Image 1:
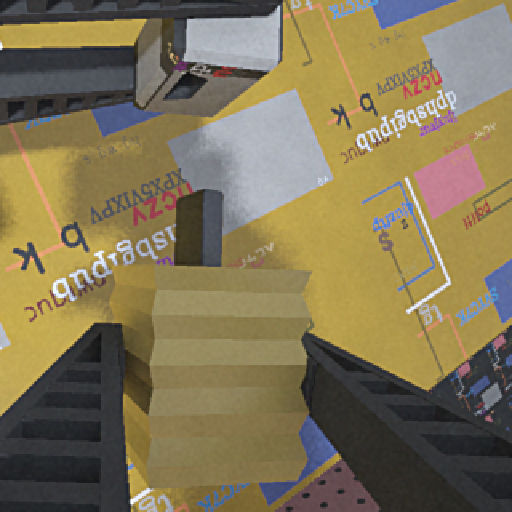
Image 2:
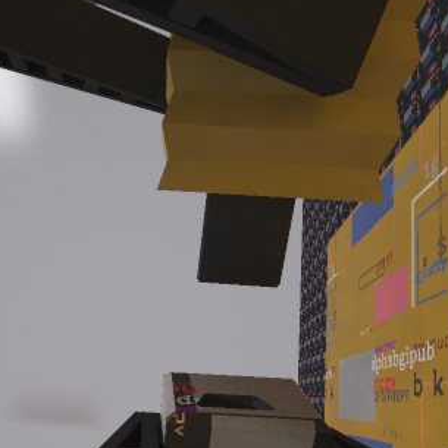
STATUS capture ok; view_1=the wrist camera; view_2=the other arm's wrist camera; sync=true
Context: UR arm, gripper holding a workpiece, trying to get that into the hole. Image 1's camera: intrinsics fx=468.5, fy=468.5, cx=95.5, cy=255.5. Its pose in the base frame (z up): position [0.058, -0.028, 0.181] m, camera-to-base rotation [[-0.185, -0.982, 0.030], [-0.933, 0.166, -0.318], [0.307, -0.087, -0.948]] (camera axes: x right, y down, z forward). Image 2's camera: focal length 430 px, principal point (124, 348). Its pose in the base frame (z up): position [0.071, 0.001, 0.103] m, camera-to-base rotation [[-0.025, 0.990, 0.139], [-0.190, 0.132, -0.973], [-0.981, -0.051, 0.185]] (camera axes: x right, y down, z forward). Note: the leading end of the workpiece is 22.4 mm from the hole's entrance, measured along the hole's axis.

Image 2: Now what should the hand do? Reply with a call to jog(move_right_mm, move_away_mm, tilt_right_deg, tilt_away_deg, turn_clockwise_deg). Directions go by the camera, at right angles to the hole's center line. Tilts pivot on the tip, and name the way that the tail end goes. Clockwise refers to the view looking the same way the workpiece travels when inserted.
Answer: jog(2.4, -2.7, -1, 0, -2)
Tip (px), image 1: (201, 194)
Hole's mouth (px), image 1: (185, 88)
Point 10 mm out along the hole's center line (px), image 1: (184, 135)
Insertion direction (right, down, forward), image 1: [0.04, -1.00, 0.05]
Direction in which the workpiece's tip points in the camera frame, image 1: [0.04, -1.00, 0.03]
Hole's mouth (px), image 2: (233, 401)
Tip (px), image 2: (235, 282)
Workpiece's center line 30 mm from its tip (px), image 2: (263, 91)
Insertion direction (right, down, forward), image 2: [-0.03, 0.93, 0.35]
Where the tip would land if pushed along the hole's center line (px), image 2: (221, 393)
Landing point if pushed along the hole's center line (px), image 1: (203, 86)
